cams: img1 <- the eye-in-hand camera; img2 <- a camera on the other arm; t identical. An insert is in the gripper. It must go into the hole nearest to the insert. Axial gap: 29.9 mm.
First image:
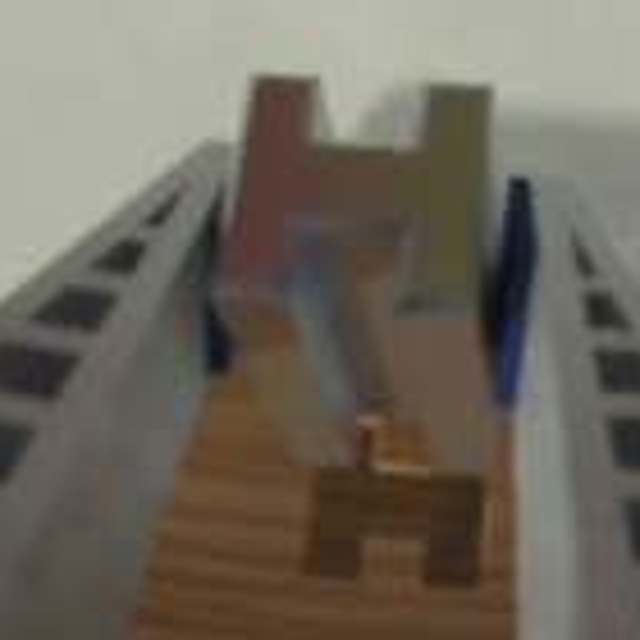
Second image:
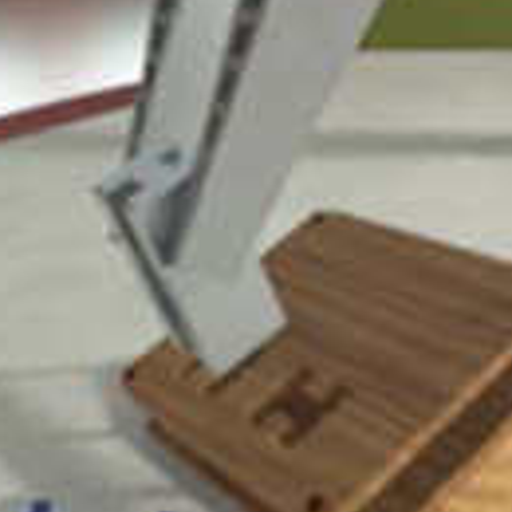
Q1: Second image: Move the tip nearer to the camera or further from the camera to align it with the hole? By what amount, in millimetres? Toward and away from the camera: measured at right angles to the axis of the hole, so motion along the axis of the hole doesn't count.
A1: Further, 1.9 mm
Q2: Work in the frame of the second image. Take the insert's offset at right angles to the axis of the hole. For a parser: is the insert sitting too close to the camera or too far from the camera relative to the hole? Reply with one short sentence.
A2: It is too close to the camera.
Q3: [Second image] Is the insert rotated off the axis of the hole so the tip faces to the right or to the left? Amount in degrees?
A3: Left, 4 deg
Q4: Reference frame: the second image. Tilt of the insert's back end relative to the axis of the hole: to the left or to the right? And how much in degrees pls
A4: Right, 4 deg
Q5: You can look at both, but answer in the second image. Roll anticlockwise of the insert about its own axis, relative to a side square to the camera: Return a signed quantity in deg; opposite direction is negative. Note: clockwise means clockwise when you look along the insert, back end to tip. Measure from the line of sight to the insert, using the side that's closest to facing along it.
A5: 20
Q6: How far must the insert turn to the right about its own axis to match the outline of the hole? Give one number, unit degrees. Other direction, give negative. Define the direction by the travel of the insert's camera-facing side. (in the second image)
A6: 0
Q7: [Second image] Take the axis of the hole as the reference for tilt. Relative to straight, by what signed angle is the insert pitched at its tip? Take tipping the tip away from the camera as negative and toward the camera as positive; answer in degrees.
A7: -4°
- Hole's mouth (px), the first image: [400, 502]
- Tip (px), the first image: [405, 384]
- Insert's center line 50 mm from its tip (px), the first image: [356, 192]
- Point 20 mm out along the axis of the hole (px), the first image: [400, 457]
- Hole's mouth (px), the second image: [294, 404]
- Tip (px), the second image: [229, 336]
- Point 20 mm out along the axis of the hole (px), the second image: [263, 349]
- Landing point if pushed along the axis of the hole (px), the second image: [278, 419]
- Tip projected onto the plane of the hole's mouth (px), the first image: [404, 461]
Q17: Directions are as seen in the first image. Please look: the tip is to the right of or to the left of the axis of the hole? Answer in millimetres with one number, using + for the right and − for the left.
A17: 0.5
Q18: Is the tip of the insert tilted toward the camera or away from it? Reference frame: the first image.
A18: away
